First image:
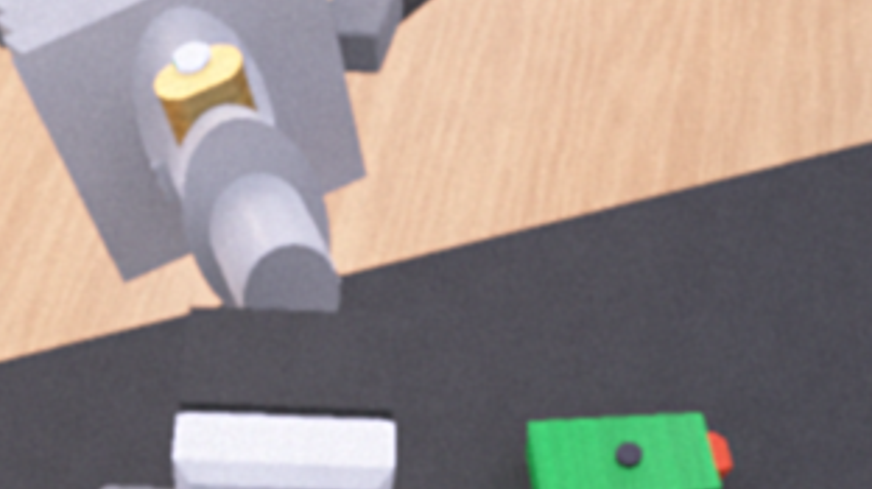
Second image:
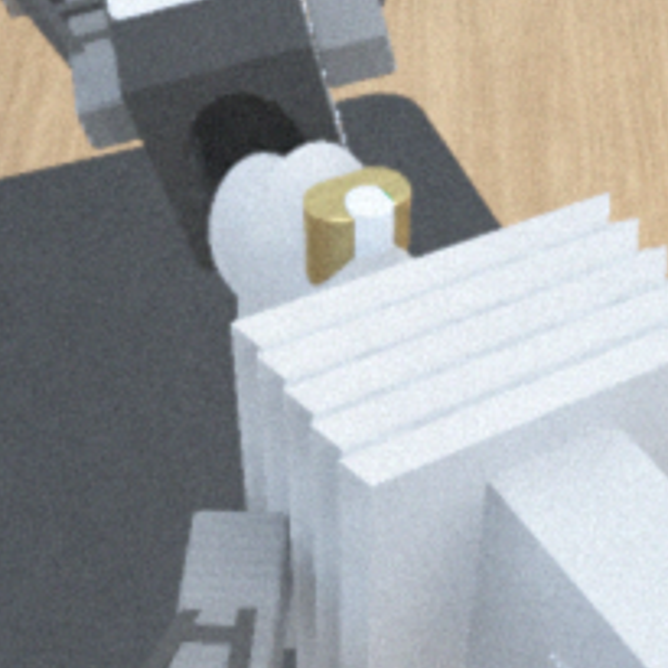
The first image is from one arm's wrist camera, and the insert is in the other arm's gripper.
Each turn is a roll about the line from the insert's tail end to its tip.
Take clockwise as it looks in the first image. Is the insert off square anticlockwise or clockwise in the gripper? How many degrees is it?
5.2° anticlockwise
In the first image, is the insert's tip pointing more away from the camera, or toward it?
toward
